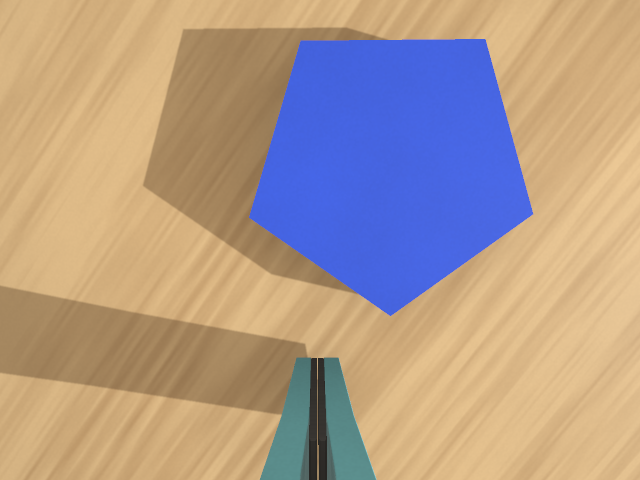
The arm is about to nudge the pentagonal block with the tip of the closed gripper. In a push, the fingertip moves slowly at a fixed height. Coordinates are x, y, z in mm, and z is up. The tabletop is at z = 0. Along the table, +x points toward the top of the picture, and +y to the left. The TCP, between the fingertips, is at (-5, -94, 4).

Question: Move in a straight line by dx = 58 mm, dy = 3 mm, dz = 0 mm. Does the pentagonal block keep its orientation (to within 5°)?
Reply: No.

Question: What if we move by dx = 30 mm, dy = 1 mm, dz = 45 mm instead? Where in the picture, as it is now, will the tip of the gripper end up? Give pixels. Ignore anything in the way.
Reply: (312, 352)

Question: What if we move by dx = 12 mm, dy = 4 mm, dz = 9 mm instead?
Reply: (302, 366)

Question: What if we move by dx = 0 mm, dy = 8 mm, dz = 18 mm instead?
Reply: (282, 428)
